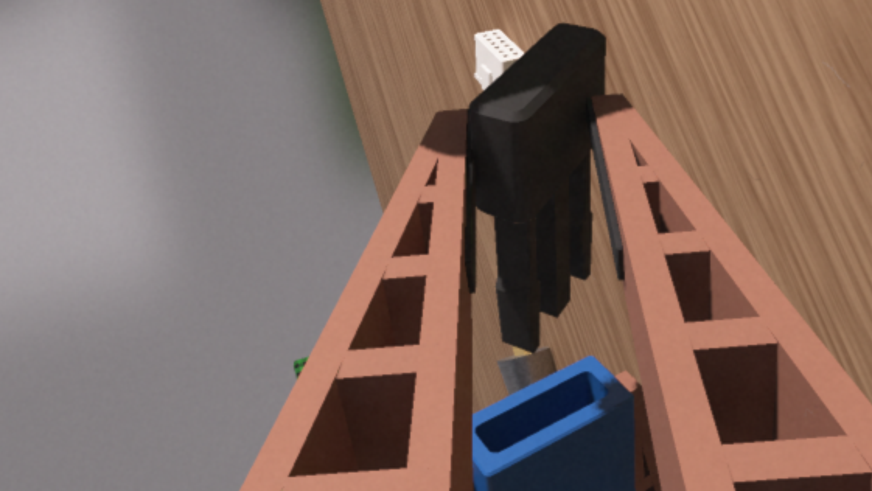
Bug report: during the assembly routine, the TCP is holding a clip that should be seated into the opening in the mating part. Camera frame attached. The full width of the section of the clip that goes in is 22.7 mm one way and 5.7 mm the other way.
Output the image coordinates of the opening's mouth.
(542, 410)
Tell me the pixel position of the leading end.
(547, 305)
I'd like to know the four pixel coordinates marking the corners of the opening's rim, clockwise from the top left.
(471, 428), (588, 369), (612, 392), (492, 456)
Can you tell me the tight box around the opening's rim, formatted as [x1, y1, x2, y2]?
[471, 369, 612, 456]
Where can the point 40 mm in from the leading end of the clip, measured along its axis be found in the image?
(541, 89)
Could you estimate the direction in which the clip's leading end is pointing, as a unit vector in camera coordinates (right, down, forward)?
[0.06, 0.85, 0.52]
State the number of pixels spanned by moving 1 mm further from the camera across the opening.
4.5
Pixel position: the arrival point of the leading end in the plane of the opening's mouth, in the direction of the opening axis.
(554, 405)
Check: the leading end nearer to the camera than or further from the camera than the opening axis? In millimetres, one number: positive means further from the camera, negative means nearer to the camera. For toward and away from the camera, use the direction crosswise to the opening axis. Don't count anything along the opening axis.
1
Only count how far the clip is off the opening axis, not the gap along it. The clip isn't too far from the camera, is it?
Yes, it is.
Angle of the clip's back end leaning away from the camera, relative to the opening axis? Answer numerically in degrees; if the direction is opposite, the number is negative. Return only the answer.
-2.8
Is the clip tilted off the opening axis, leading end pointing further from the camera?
Yes
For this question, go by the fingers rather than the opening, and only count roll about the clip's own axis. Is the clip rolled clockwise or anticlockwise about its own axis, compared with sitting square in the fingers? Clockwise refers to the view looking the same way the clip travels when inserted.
Clockwise
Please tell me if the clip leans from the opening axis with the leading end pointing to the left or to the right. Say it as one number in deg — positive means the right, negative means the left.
-1.5
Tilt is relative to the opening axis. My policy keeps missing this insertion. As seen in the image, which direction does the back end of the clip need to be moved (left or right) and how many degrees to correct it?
Left, 1.5 degrees
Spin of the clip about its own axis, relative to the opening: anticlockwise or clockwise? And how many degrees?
Anticlockwise, 28.9°
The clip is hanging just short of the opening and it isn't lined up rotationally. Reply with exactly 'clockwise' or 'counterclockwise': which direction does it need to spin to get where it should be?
clockwise
